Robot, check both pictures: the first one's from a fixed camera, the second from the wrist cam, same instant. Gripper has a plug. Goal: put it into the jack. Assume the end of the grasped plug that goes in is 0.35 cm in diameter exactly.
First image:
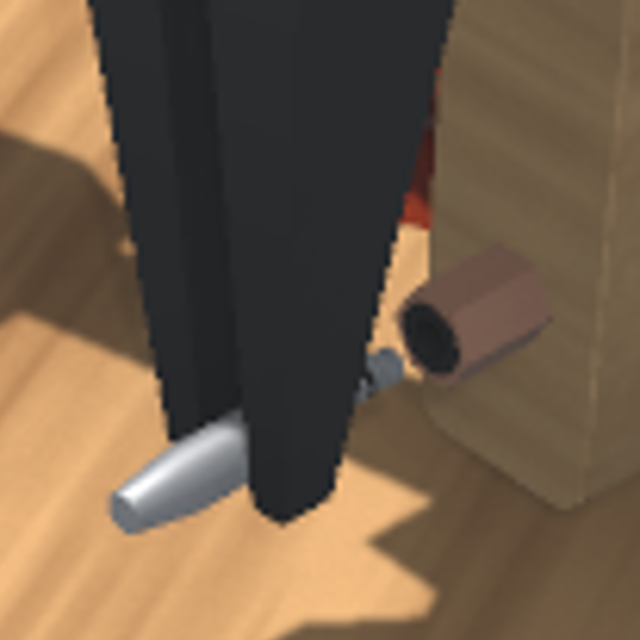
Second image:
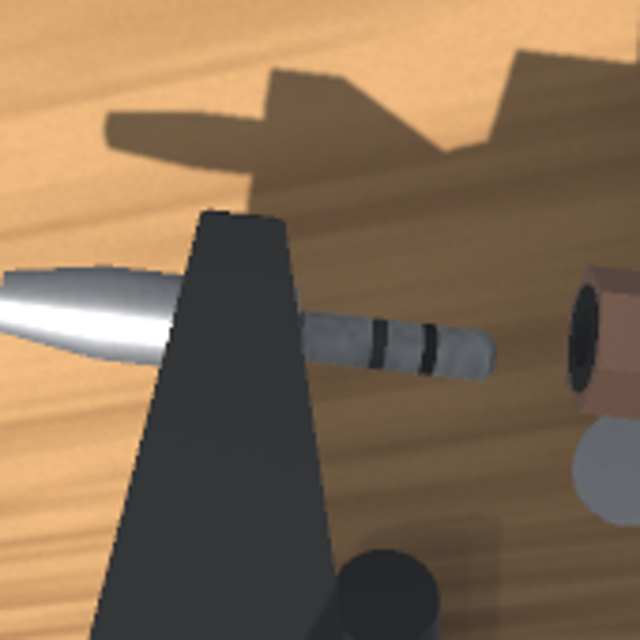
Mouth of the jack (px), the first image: [430, 339]
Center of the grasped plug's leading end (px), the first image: [395, 361]
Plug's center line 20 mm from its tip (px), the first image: [239, 448]
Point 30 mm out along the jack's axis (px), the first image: [197, 470]
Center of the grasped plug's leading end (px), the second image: [492, 357]
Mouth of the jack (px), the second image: [583, 338]
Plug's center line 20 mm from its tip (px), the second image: [207, 324]
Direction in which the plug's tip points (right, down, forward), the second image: [0.99, 0.12, 0.03]
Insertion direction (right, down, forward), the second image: [0.99, 0.12, 0.03]
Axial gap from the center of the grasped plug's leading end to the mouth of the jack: 6.1 mm
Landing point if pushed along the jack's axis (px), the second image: [579, 367]
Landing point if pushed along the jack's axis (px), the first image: [442, 334]
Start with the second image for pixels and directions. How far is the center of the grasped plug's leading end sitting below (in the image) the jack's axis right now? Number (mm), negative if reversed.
2.0
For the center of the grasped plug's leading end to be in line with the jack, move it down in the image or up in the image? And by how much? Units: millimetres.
2.0 mm up
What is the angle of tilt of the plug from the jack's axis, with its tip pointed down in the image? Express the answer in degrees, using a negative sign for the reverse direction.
0
